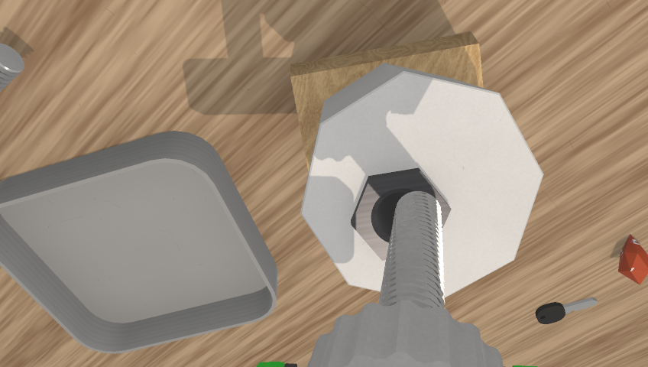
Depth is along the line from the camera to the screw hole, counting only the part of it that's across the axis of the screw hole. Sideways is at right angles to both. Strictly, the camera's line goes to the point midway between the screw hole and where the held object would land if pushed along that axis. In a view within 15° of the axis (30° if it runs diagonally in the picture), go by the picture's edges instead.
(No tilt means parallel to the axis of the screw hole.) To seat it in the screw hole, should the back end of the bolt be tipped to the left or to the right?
right
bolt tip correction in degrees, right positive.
-11
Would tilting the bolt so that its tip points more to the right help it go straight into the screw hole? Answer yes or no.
no
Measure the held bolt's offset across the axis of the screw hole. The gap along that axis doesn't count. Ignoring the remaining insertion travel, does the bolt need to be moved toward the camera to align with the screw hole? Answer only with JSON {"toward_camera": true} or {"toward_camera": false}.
{"toward_camera": false}
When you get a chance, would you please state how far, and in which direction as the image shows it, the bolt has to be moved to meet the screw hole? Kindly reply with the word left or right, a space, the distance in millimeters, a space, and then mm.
left 6.2 mm
